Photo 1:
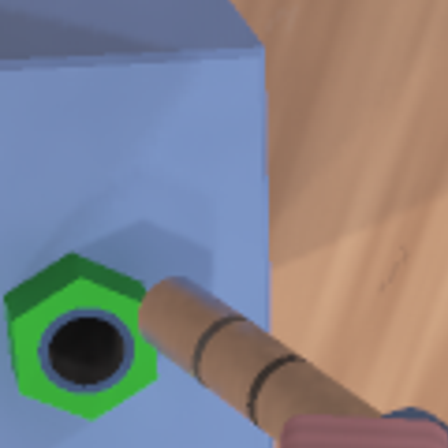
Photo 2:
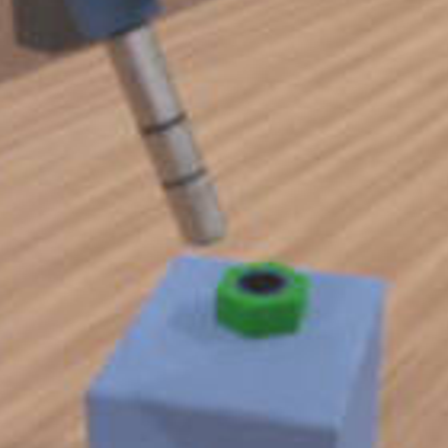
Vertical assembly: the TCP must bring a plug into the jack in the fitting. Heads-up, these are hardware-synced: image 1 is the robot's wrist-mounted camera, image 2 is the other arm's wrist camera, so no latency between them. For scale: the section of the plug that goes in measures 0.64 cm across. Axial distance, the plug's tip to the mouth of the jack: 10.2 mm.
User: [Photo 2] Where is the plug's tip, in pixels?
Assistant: [208, 240]
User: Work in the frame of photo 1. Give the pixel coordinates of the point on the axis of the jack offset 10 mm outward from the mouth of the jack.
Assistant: [106, 403]
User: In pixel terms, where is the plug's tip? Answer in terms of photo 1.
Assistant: [164, 307]
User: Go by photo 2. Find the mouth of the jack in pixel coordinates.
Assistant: [261, 282]
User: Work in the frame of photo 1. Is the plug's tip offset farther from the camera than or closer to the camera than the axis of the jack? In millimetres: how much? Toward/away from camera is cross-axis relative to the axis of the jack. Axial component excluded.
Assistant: 6.4 mm closer
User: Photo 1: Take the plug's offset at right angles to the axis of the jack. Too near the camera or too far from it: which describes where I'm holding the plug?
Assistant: Too near the camera.
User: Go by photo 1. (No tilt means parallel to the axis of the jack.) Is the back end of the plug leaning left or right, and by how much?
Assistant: Right, 20°
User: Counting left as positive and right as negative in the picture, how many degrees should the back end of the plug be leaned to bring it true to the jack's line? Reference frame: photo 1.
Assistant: 20°
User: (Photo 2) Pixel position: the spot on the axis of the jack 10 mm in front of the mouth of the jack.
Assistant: [262, 219]
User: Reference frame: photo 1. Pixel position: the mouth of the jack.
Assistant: [86, 351]
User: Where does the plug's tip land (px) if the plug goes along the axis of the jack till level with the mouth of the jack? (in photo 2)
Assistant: [209, 306]
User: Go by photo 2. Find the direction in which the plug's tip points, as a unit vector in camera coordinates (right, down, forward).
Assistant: [0.32, 0.88, 0.37]
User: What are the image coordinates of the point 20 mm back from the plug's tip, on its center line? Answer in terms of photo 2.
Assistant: [152, 99]
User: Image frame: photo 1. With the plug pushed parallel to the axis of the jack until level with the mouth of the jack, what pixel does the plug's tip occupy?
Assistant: [142, 258]
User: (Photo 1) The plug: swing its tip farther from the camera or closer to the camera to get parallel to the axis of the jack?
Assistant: farther
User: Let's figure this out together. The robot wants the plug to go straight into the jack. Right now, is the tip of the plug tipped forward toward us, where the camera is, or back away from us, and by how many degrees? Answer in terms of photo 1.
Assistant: Forward toward us, 9 degrees.
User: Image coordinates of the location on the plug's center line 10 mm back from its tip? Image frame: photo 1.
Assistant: [234, 358]
